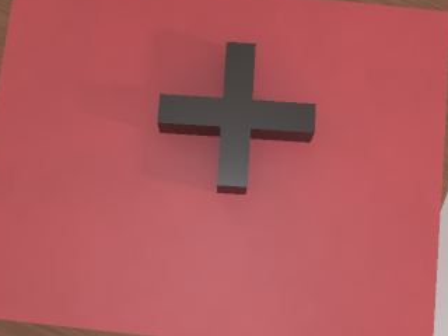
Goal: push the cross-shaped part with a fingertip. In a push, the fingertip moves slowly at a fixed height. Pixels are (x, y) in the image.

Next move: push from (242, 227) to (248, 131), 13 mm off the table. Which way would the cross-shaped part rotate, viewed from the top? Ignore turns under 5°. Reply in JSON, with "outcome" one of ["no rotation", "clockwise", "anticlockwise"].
{"outcome": "anticlockwise"}
